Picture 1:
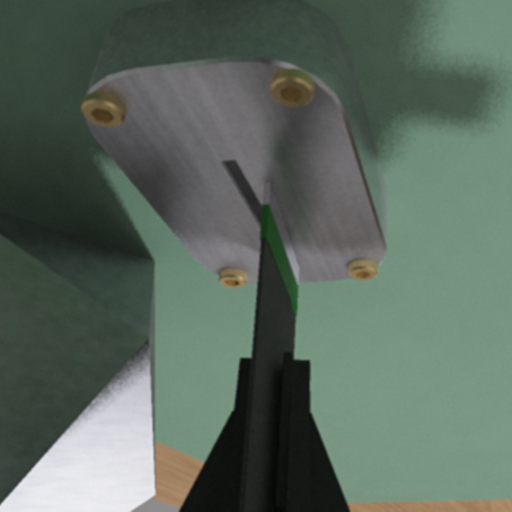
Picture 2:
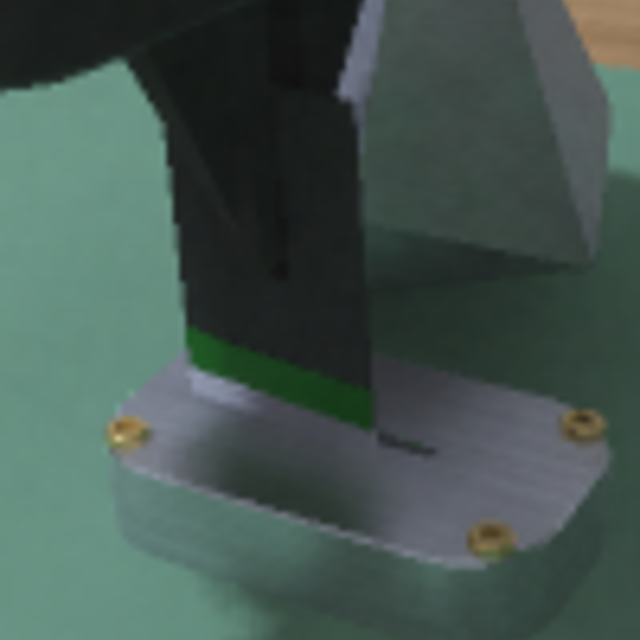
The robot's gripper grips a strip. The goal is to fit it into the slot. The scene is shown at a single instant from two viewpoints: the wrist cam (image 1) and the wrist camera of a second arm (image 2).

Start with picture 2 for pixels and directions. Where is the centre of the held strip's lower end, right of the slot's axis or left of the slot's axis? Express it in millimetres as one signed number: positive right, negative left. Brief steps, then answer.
Leading end at [282, 422], slot at [329, 423]
Gap along the axis ≈ 0.4 mm
Pushed straight in, it lands at [282, 425]
Its miss has a component of 46.7 px left
Scale that way ≈ 7.91 px/mm
Offset = 46.7 / 7.91 = 5.9 mm
So: -5.9
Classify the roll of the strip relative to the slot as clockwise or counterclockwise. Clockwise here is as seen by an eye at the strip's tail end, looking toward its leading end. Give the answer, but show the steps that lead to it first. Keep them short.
Across its leading end, its midline runs from [195, 390] to [373, 456]
Matched to the slot, that would run from [189, 396] to [380, 449]
So it's rolled about 6° clockwise
So: Clockwise
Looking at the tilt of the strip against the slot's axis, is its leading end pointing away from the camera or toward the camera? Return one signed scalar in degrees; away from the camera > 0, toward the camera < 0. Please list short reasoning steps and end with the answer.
If it were straight, the strip would be seen about 57° from end-on
It's seen about 55° from end-on
Its tail end leans 57 - 55 = 2° toward the camera, so its leading end points away from the camera
So: 2
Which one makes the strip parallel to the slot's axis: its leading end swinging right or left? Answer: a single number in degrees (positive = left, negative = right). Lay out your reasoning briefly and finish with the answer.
Leading end at [282, 422]
20 mm back along its center line: [270, 288]
If it were straight, that would be at [273, 285]
The difference has a component of 3.4 px left
At about 8.21 px/mm, that's 3.4 / 8.21 = 0.4 mm
Its tail end leans asin(0.4 / 20) = 1° that way, so its leading end points right
So: 1
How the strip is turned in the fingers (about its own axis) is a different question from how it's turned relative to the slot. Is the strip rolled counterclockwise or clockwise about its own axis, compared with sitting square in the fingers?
Counterclockwise
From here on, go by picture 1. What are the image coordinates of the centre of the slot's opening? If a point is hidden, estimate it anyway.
[258, 213]
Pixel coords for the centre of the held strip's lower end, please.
[283, 229]
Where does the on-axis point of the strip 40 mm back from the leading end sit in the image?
[268, 474]
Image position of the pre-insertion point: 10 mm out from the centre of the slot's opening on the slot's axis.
[251, 265]
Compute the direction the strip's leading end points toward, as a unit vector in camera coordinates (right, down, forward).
[-0.01, -0.84, 0.55]
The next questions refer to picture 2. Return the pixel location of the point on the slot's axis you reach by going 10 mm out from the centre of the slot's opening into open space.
[325, 356]
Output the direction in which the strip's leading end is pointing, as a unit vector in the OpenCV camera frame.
[0.09, 0.86, 0.51]
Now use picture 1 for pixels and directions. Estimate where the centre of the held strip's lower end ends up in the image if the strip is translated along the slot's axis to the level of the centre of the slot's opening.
[283, 227]
